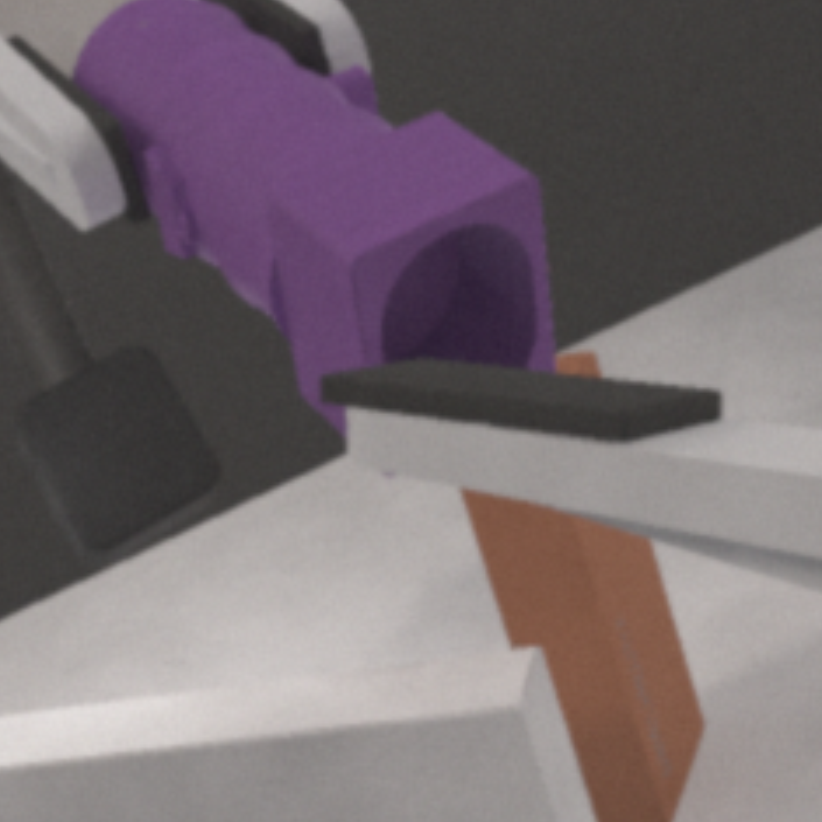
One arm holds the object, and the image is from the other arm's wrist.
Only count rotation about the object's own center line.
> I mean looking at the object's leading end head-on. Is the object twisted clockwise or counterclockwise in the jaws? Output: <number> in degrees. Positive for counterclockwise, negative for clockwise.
-4
